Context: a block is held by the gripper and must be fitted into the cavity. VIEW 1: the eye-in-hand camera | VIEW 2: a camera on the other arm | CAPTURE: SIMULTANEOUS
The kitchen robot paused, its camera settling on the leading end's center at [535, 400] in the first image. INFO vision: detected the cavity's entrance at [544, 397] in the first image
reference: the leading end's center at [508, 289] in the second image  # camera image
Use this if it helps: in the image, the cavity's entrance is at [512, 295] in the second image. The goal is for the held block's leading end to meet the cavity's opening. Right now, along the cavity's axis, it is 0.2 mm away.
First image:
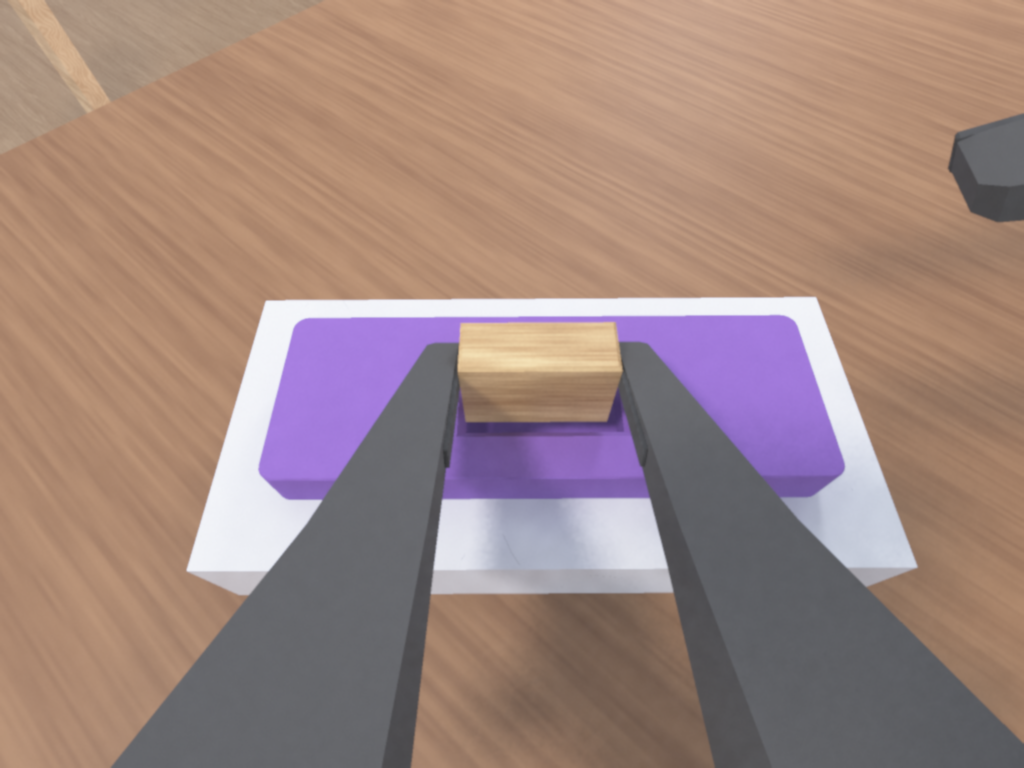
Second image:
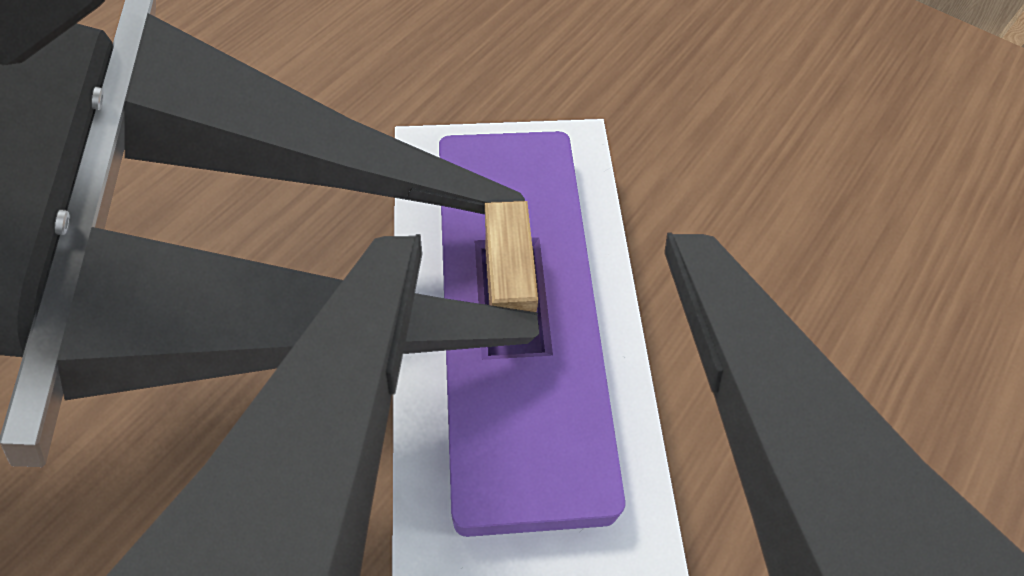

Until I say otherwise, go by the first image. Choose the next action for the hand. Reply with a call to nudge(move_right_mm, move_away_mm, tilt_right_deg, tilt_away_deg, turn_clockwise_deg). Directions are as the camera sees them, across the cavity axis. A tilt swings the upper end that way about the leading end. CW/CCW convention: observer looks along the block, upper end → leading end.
nudge(2.1, 1.2, 0, 0, 0)
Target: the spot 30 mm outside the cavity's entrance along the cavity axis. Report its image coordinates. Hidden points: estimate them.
[551, 321]
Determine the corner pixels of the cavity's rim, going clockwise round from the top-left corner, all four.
[468, 368], [618, 367], [625, 428], [465, 429]
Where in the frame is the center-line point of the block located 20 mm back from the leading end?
[538, 353]
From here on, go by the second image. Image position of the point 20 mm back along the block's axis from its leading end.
[510, 254]
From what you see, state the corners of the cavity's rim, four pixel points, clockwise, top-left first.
[481, 245], [533, 242], [545, 349], [488, 353]
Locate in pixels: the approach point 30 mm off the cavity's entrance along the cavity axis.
[515, 242]
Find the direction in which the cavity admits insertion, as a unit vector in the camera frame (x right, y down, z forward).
[-0.03, 0.49, 0.87]
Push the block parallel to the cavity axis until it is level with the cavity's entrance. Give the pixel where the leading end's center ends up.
[508, 289]
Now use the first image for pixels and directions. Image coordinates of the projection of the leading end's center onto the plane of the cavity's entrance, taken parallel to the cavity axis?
[535, 400]
